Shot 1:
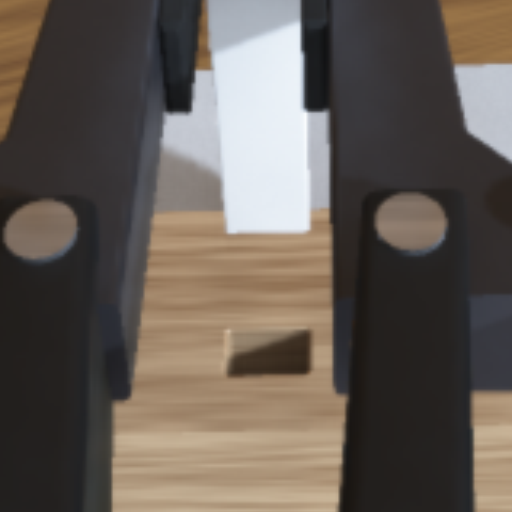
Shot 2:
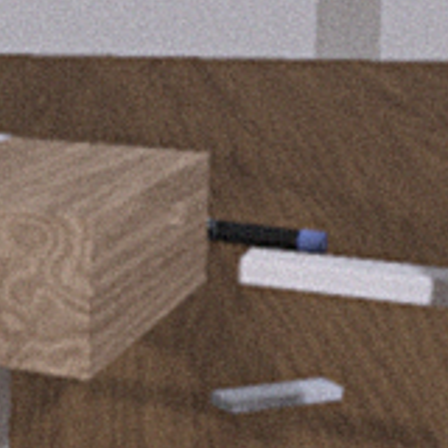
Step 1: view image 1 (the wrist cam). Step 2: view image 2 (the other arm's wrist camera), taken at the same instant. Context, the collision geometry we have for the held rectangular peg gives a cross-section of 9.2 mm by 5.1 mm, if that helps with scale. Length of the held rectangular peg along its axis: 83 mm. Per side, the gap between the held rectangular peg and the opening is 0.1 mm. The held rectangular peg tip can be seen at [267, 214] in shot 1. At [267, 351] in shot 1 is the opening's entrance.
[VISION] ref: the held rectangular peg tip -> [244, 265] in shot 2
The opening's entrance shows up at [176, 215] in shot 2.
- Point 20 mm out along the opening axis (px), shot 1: [262, 247]
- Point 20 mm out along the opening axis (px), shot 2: [279, 226]
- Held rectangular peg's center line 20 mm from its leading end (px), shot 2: [352, 277]
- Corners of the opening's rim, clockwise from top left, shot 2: [170, 206], [183, 198], [182, 224], [169, 233]
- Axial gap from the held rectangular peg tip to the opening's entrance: 0.0137 m
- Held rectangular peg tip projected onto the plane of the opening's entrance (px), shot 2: [175, 257]
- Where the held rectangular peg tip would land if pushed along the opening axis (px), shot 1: [271, 284]
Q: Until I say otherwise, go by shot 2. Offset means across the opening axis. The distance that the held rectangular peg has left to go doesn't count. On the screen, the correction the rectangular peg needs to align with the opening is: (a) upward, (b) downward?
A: (a) upward
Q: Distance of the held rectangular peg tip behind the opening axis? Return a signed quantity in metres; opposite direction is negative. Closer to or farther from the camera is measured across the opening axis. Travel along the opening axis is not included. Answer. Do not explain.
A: +0.0016
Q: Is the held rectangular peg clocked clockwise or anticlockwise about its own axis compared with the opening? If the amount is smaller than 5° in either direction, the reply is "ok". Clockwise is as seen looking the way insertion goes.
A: ok
